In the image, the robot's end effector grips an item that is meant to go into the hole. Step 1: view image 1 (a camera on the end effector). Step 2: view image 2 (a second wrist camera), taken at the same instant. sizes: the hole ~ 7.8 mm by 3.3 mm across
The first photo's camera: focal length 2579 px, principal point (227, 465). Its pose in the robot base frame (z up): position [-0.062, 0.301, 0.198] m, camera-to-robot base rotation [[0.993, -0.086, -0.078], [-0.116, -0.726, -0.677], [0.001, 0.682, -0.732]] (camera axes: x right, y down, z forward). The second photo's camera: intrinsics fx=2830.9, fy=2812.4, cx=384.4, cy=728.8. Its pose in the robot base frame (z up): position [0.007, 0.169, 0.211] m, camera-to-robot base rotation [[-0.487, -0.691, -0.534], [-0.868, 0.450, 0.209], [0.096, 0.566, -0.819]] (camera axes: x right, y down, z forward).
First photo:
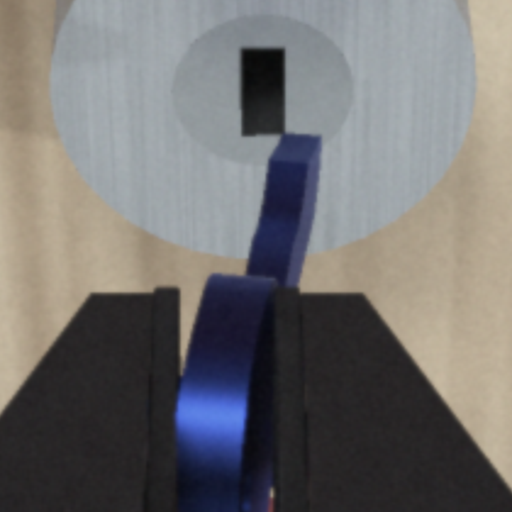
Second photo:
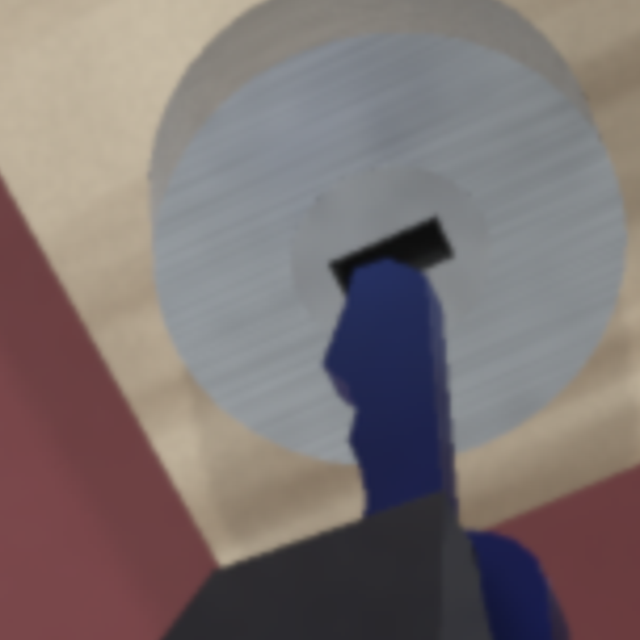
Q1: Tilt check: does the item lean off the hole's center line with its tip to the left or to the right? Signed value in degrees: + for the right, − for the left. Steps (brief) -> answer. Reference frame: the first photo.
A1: Tip at (301, 147)
30 mm back along its center line: (243, 381)
If it were straight, that would be at (312, 433)
The difference has a component of 67.4 px to the left
At about 16.21 px/mm, that's 67.4 / 16.21 = 4.2 mm
Its tail end leans asin(4.2 / 30) = 8° that way, so its tip points to the right
Answer: 8
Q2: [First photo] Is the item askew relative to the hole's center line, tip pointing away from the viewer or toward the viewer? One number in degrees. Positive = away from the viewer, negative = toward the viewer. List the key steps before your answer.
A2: If it were straight, the item would be seen about 36° from end-on
It's seen about 29° from end-on
Its tail end leans 36 - 29 = 7° toward the viewer, so its tip points away from the viewer
Answer: 7
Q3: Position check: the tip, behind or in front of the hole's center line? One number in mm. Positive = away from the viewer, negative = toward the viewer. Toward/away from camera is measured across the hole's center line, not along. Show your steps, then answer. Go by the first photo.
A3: The first photo: tip at (301, 147), hole at (263, 91)
The second photo: tip at (378, 280), hole at (391, 259)
Let g be the gap along the axis, d the offset away from the first photo's camera, and s the offset to the right in the first photo
s ≈ 2.7 mm
In the first photo it looks 4.0 mm out along the axis: 0.57 g + 0.82 d - 0.01 s = 4.0
In the second photo it looks -1.1 mm across the axis (right is positive): 0.97 d - 0.22 s = -1.1
Solving: g = 7.8 mm, d = -0.5 mm
Answer: -0.5
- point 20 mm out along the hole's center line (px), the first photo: (266, 262)
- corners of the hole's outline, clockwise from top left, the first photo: (240, 47), (285, 46), (285, 135), (241, 135)
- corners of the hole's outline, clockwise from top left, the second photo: (327, 262), (436, 214), (455, 256), (347, 303)
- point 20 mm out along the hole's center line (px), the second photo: (424, 402)
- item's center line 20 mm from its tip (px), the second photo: (389, 485)
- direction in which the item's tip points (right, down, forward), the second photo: [-0.03, -0.71, 0.71]
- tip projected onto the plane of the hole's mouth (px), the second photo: (367, 229)
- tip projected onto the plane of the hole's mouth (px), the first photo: (299, 84)
